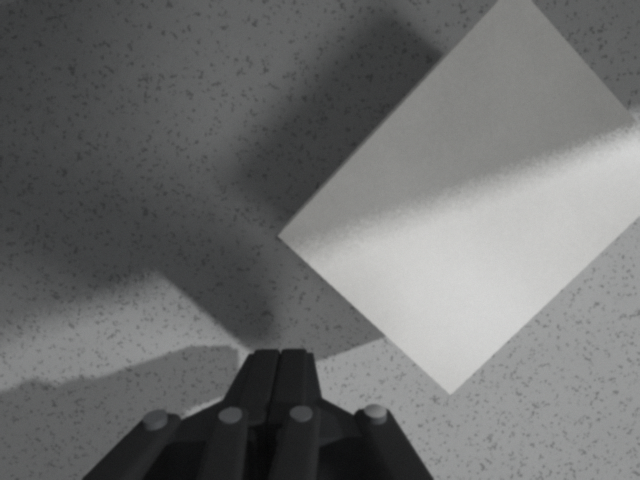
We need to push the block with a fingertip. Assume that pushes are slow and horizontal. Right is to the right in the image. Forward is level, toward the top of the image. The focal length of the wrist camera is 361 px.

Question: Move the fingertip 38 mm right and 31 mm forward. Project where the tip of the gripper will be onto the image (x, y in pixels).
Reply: [412, 275]

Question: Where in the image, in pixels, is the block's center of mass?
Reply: [446, 201]

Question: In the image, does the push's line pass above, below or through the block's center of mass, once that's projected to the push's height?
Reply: Below it

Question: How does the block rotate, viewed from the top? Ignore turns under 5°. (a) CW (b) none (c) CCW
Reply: c

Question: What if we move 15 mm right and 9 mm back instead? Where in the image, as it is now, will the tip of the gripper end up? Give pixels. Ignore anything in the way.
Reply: [332, 403]

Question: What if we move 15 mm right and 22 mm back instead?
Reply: [329, 444]
